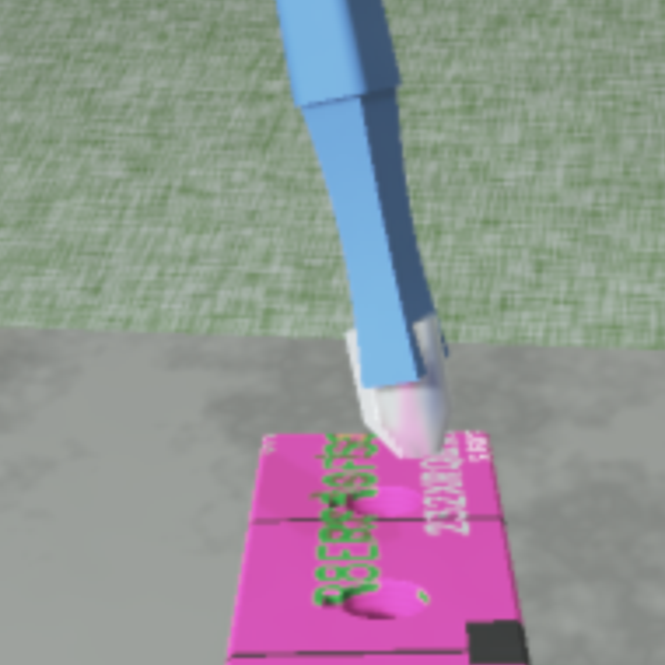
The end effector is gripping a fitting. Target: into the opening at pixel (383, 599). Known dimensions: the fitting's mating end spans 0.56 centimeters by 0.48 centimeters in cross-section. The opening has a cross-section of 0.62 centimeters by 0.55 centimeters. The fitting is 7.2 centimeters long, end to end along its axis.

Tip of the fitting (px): (424, 453)
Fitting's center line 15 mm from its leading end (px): (372, 206)
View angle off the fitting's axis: 78°
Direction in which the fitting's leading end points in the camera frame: [0.18, 0.93, 0.32]
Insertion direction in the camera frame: [-0.02, 0.89, 0.45]
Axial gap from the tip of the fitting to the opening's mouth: 7.0 mm
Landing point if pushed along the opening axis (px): (424, 558)
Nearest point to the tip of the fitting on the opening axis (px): (381, 489)
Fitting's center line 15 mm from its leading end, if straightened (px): (422, 206)

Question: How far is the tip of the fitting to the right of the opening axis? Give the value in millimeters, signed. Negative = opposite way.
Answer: 2.6

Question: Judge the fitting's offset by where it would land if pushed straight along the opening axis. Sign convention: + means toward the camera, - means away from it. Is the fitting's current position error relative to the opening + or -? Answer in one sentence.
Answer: The error is -.

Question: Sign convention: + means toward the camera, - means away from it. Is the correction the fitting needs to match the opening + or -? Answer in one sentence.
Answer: The correction is +.

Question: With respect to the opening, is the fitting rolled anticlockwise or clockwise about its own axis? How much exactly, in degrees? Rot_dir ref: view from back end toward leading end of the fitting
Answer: 16° clockwise

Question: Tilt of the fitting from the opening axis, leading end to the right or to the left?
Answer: Right

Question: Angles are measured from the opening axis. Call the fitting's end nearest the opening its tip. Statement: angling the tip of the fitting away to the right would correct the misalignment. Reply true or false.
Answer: false

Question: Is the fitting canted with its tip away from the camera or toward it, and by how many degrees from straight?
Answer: Tip toward the camera, 8°

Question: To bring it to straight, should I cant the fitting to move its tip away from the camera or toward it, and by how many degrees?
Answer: Tip away from the camera, 8°
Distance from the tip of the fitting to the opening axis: 6.5 mm
